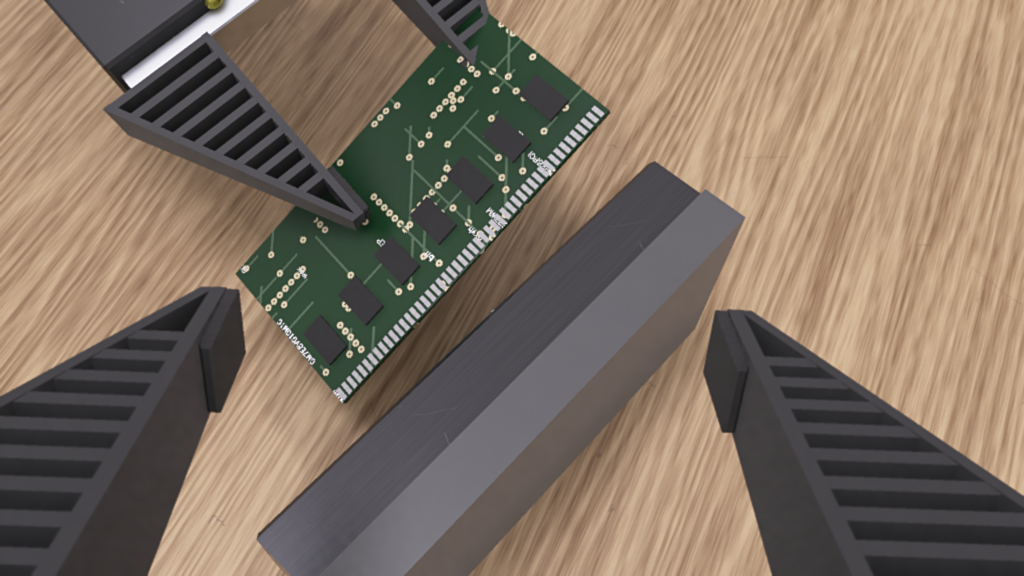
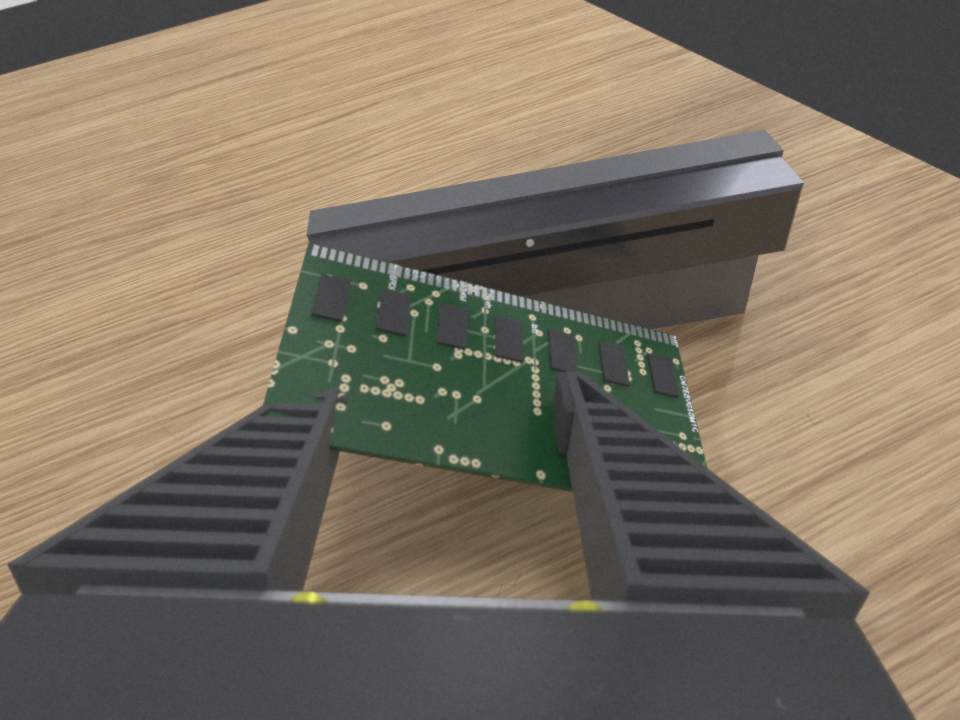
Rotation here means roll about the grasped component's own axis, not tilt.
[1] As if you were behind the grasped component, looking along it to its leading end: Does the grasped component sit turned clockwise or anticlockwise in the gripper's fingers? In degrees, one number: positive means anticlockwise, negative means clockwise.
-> -16
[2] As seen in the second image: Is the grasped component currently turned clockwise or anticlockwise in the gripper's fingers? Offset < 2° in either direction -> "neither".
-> clockwise
